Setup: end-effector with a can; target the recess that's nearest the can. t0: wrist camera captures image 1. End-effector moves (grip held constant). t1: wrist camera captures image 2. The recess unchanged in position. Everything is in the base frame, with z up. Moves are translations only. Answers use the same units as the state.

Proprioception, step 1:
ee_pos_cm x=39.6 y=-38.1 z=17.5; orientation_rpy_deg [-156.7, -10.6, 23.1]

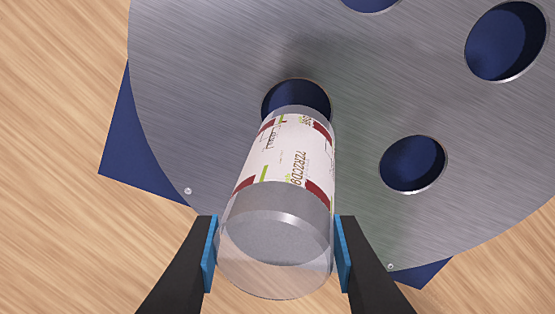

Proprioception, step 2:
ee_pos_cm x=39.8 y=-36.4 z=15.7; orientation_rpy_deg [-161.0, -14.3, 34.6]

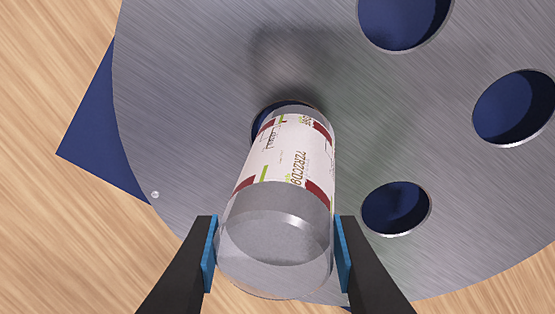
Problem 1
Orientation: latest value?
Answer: [-161.0, -14.3, 34.6]
